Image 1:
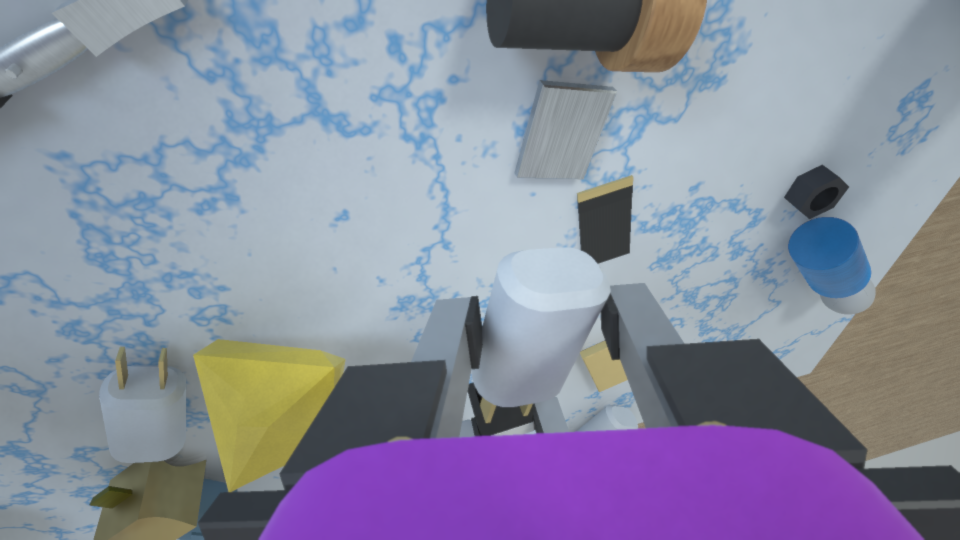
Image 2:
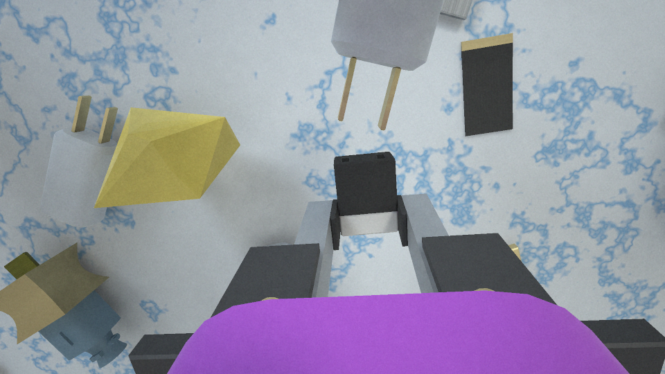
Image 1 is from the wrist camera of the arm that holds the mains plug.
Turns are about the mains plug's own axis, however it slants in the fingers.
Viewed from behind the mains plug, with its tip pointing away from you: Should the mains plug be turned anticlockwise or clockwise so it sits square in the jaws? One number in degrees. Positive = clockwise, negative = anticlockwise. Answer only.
18
